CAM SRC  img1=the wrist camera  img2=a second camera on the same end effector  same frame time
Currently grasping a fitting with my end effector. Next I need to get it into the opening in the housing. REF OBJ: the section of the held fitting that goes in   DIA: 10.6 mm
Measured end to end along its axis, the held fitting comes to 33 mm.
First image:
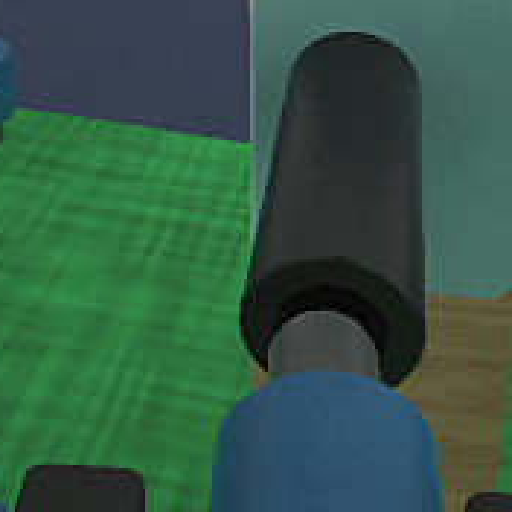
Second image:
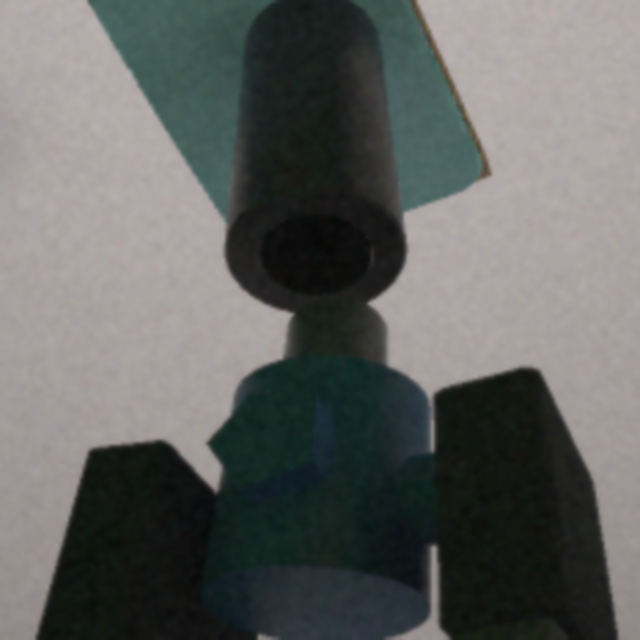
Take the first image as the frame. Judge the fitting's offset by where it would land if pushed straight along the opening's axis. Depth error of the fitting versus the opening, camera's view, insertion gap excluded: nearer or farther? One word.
nearer
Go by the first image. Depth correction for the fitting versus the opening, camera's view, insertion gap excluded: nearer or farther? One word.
farther
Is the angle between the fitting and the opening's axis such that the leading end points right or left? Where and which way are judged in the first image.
left
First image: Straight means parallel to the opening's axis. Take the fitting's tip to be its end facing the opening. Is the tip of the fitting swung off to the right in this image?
No.
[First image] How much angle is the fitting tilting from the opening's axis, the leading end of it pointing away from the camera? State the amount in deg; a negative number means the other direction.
2
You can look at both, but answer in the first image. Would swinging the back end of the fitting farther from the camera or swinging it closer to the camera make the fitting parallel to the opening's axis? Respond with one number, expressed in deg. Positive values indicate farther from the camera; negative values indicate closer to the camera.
2
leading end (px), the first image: (322, 349)
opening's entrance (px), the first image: (330, 332)
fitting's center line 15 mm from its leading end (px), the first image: (326, 501)
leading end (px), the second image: (338, 324)
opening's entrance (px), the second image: (315, 256)
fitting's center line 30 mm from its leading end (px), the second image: (317, 579)
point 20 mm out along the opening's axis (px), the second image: (318, 399)
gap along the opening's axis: 6 mm
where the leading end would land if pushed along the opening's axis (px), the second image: (336, 282)
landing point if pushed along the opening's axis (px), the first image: (327, 297)
